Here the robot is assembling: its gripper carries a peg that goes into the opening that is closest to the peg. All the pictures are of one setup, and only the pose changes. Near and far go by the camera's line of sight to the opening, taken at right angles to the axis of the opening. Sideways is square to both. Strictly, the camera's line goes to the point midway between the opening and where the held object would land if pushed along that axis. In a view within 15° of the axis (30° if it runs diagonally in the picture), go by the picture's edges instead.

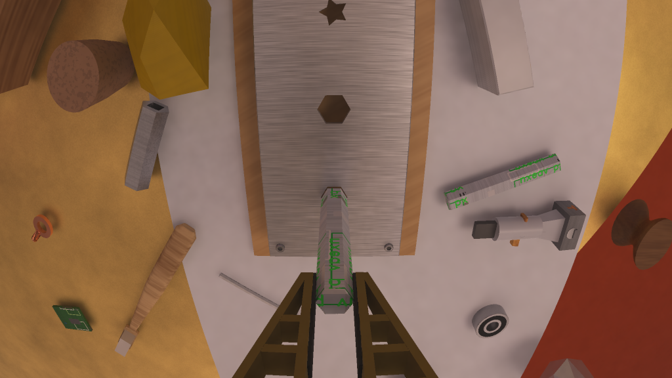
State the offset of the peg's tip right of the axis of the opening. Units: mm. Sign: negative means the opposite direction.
0.0
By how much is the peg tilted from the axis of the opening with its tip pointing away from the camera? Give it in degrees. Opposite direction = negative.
0
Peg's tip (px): [334, 198]

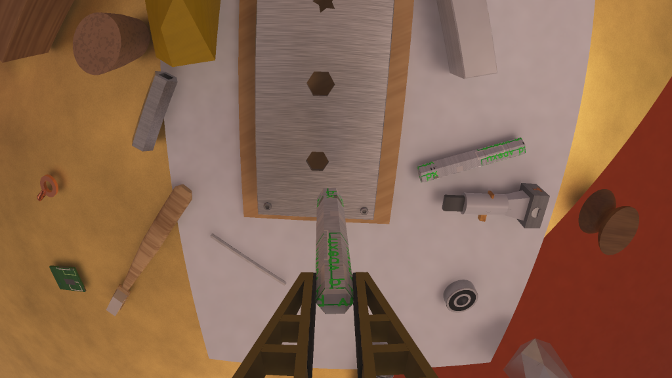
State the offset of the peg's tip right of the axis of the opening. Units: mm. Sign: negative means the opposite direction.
6.7
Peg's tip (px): [329, 198]

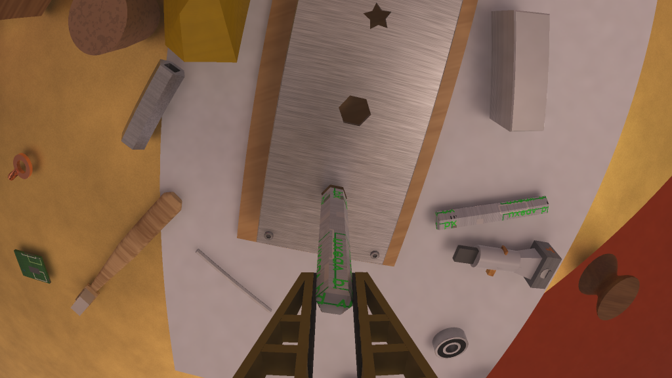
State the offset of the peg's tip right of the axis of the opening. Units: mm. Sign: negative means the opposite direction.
0.0
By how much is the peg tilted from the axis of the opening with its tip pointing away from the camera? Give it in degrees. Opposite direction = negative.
0
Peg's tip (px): [334, 198]

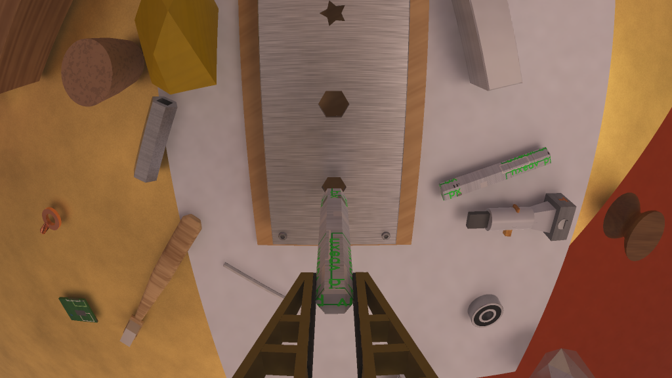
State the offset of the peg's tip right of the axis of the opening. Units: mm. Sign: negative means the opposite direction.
0.1
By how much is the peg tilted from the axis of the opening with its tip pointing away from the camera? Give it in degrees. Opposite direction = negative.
0
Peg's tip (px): [334, 198]

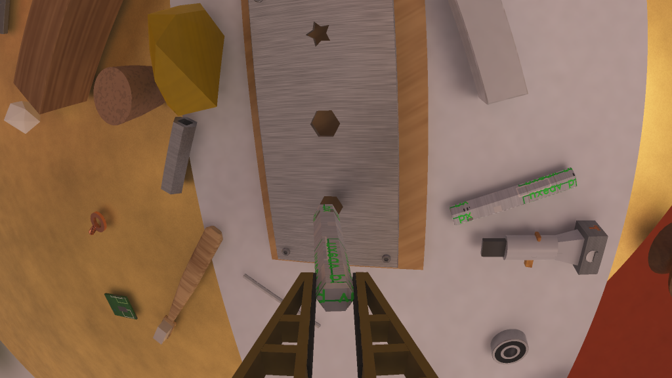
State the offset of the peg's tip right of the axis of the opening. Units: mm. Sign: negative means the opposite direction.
-0.1
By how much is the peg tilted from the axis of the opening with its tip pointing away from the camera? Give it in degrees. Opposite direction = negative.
13
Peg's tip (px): [325, 214]

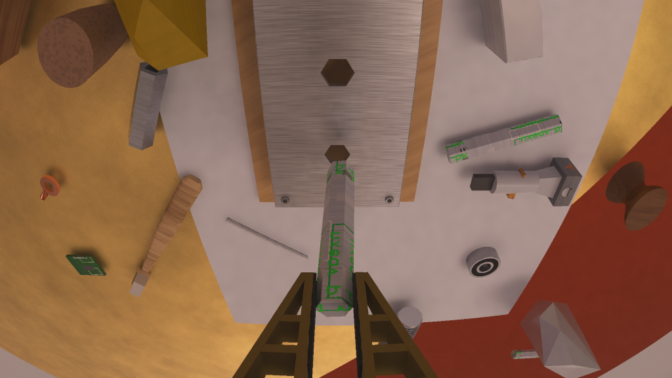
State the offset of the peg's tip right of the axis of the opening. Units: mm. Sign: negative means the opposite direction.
1.4
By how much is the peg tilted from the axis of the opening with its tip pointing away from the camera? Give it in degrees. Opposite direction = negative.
0
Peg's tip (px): [340, 169]

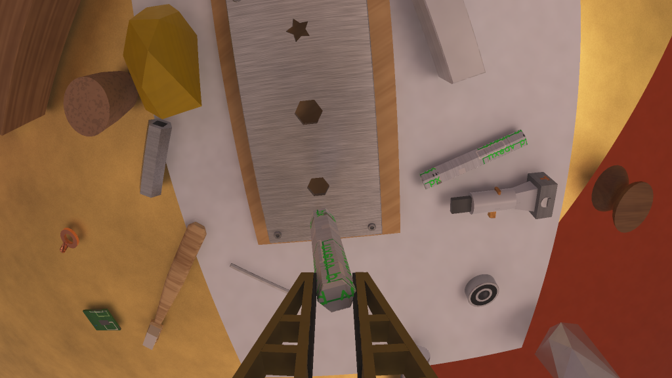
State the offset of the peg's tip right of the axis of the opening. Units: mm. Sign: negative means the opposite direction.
2.7
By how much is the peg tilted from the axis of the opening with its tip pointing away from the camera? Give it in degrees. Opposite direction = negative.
12
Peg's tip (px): [321, 219]
